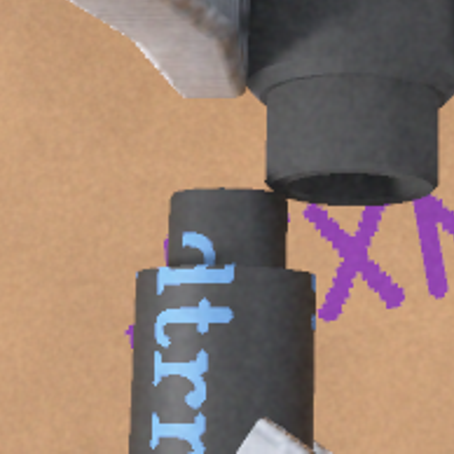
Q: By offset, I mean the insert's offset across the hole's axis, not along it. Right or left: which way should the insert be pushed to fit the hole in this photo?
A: It should be pushed to the right.
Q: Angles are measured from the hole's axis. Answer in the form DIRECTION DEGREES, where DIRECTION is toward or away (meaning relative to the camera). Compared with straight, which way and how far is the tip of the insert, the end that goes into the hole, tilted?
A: toward 5
